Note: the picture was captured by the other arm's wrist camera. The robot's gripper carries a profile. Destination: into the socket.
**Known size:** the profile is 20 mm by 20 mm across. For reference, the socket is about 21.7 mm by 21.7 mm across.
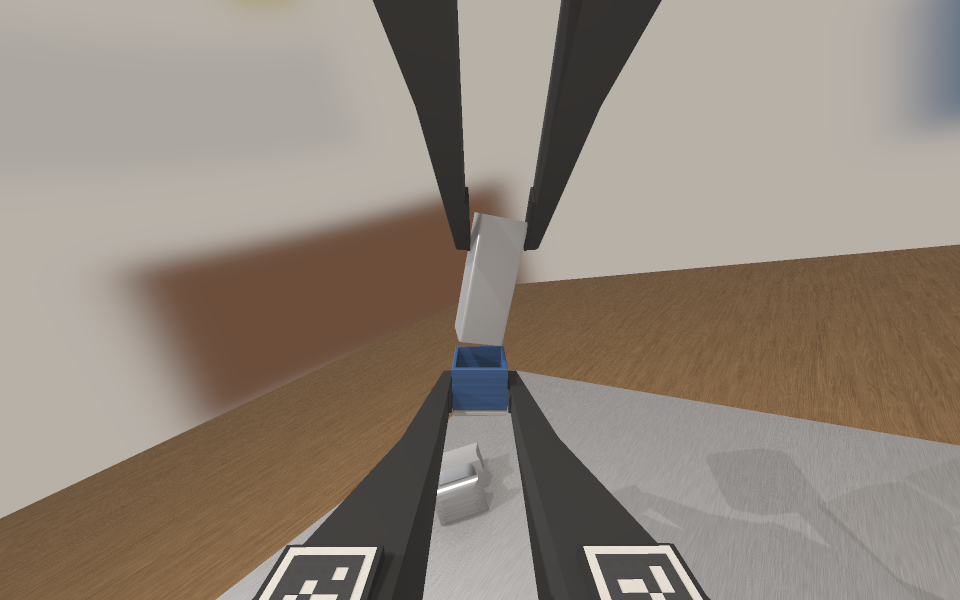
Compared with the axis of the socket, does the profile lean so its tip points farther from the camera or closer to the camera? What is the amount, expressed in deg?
0°
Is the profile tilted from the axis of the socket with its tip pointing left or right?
Left
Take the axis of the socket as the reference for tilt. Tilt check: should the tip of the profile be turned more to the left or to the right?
right
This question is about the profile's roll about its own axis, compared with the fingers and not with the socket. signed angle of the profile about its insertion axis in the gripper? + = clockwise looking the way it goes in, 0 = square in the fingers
-10°
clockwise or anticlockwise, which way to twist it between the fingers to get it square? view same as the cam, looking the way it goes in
clockwise
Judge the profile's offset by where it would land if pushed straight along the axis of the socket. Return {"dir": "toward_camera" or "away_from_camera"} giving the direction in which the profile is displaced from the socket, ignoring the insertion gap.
{"dir": "away_from_camera"}
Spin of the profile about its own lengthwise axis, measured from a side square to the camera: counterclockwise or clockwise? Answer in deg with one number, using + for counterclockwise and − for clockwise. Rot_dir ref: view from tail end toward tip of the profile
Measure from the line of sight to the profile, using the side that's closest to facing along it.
14
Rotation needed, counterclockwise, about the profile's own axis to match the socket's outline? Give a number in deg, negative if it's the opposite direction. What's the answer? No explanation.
-10
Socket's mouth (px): (479,356)
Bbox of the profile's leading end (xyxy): [454, 325, 502, 346]
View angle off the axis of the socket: 64°
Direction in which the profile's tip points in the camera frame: [-0.18, 0.95, 0.26]
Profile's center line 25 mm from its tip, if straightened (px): (477,283)
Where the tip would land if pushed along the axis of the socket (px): (477,355)
